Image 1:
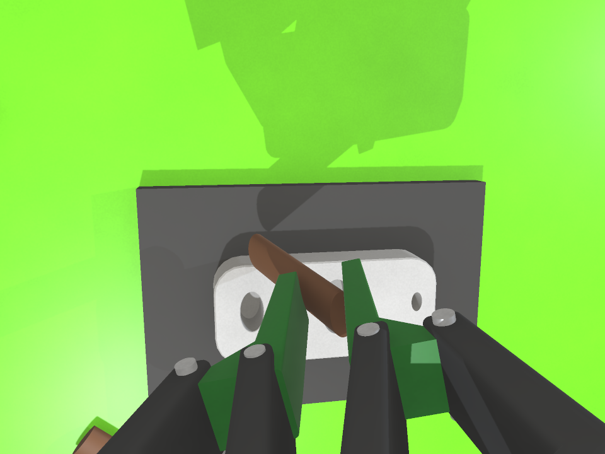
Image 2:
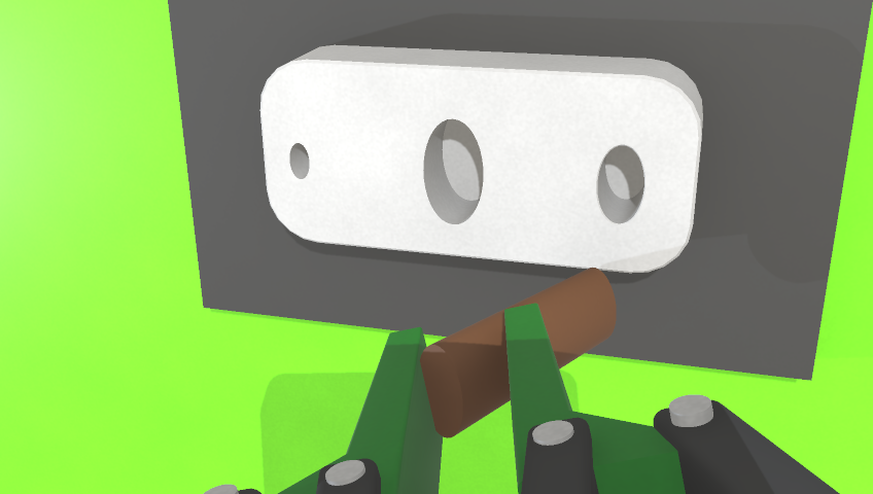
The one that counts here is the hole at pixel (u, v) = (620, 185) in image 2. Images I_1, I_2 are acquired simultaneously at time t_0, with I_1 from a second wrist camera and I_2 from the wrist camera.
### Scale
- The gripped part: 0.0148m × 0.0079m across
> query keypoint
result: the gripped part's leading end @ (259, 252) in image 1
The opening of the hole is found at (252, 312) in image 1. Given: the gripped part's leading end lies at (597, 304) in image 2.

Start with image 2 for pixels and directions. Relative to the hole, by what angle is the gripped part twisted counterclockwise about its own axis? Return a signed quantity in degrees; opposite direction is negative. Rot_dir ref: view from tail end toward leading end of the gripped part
13.7
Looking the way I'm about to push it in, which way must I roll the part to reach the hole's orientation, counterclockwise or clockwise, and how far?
Clockwise, 13.7°.
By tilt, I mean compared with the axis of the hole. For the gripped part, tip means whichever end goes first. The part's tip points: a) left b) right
b
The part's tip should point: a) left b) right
a
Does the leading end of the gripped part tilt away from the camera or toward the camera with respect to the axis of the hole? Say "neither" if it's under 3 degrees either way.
away
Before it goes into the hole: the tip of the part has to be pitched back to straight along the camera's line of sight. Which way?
Toward the lens
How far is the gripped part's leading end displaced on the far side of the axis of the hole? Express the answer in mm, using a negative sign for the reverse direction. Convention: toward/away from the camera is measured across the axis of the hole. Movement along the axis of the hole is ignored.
23.7
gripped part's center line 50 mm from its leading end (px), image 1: (334, 309)
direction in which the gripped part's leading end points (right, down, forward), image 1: [-0.50, -0.28, 0.82]
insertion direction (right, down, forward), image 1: [-0.18, -0.18, 0.97]
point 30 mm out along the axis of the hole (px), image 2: (603, 244)
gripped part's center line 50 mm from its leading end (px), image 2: (454, 383)
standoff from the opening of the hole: 3.3 mm
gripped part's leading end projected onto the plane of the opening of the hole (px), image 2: (599, 296)
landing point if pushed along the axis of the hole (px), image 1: (258, 250)
